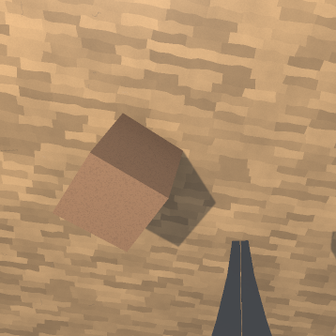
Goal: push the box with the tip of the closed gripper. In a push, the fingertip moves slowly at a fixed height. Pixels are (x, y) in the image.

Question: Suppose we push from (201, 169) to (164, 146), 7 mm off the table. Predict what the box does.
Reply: It slides, and turns counterclockwise by about 35° (seen from above).
